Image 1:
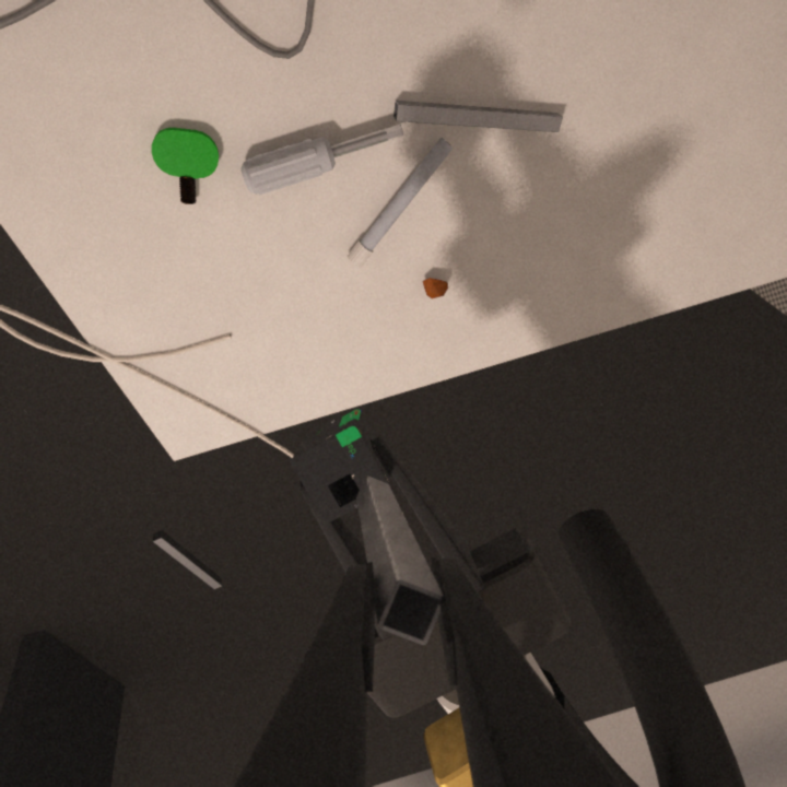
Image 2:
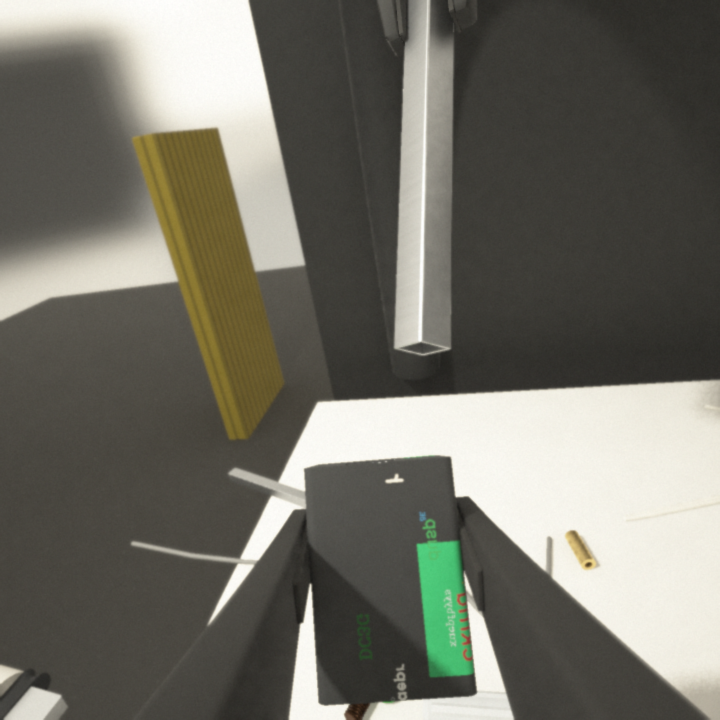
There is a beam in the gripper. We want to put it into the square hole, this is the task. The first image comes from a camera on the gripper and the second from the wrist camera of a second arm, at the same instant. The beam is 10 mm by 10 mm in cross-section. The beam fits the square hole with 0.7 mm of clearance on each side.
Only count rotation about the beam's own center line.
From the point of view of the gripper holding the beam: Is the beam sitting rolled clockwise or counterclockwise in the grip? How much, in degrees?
27° clockwise

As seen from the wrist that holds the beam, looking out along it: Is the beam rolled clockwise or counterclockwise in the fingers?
clockwise

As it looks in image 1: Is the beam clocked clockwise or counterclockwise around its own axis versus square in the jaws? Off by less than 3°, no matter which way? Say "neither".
clockwise

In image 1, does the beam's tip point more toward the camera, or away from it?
away
